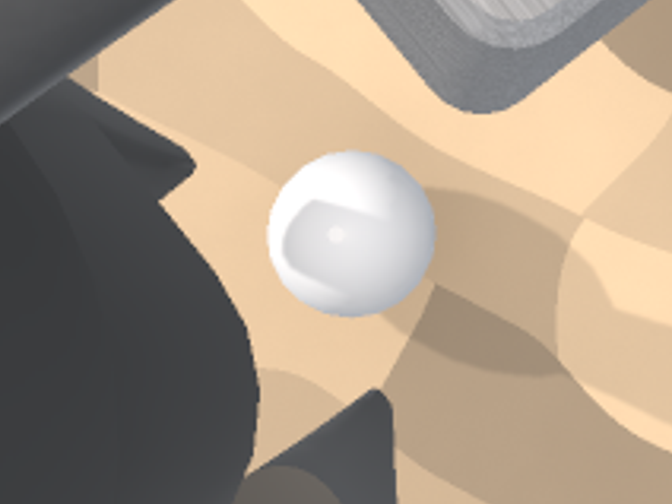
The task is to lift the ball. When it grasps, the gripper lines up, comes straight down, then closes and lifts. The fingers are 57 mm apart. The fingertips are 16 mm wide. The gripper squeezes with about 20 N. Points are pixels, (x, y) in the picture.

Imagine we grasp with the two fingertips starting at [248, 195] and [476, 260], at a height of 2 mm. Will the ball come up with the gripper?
Yes
